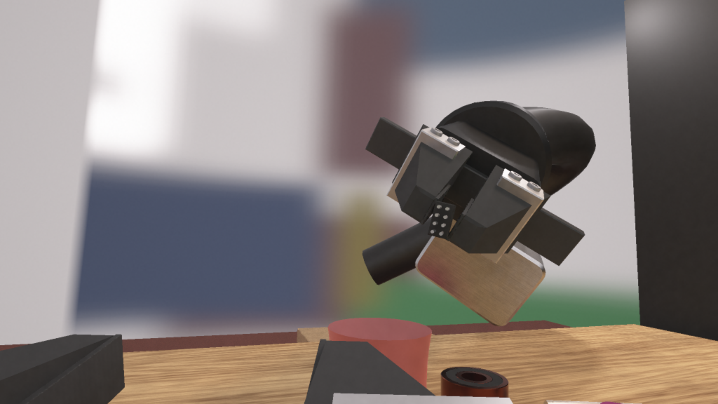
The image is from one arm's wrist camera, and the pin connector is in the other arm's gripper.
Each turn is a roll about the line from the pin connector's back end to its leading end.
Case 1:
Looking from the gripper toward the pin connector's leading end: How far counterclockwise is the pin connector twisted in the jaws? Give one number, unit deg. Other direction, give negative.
-18.2
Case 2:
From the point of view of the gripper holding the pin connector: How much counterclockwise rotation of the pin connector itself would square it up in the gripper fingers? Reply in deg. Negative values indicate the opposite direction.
18.2
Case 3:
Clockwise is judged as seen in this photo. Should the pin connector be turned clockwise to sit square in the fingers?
Yes
